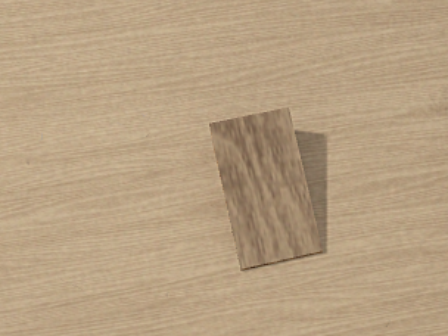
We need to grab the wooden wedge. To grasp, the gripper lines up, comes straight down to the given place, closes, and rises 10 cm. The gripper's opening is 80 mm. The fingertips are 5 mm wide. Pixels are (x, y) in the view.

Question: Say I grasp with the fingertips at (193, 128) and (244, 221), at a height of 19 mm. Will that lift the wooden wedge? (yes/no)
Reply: no
